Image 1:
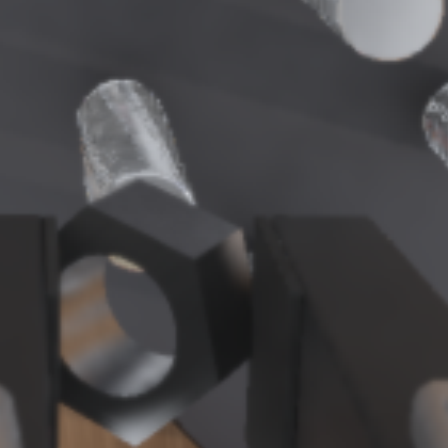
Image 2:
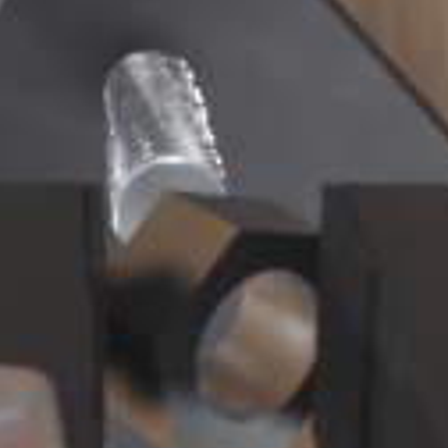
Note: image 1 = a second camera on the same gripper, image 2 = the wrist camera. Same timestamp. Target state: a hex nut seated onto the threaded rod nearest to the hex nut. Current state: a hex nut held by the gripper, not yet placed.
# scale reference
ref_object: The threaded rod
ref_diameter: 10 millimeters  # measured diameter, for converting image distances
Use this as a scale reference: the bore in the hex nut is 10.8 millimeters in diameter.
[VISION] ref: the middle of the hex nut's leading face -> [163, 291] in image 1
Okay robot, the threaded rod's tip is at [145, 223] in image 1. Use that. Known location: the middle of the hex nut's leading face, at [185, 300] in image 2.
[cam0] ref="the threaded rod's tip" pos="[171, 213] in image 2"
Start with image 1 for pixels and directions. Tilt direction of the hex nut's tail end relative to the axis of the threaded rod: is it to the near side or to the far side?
near side
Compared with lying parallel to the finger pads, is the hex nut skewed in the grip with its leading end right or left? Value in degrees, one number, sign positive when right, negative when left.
32
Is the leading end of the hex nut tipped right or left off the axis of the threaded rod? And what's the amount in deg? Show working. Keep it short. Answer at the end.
Leading end at [163, 291]
10 mm back along its center line: [101, 332]
If it were straight, that would be at [176, 344]
The difference has a component of 70.1 px left
At about 13.69 px/mm, that's 70.1 / 13.69 = 5.1 mm
Its tail end leans asin(5.1 / 10) = 31° that way, so its leading end points right
Answer: 31° right
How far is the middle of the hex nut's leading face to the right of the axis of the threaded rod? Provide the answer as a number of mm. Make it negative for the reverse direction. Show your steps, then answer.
Leading end at [163, 291], threaded rod at [145, 223]
Gap along the axis ≈ 16.6 mm
Pushed straight on, it lands at [146, 219]
Its miss has a component of 1.4 px right
Scale that way ≈ 11.02 px/mm
Offset = 1.4 / 11.02 = 0.1 mm
Answer: 0.1
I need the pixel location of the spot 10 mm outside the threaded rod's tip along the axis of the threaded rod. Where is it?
[155, 263]
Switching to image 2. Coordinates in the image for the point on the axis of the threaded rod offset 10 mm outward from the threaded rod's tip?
[180, 260]
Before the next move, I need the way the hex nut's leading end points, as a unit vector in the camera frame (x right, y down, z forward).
[-0.59, -0.18, 0.79]
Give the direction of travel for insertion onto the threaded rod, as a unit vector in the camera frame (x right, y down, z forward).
[-0.06, -0.18, 0.98]
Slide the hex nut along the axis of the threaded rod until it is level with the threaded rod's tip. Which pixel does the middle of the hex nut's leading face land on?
[171, 217]
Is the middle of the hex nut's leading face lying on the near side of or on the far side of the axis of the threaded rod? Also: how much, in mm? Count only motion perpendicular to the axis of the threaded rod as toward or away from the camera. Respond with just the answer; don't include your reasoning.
0.3 mm to the far side
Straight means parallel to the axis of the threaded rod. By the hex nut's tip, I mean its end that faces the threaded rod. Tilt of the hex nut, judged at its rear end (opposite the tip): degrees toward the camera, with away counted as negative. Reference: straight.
-9°
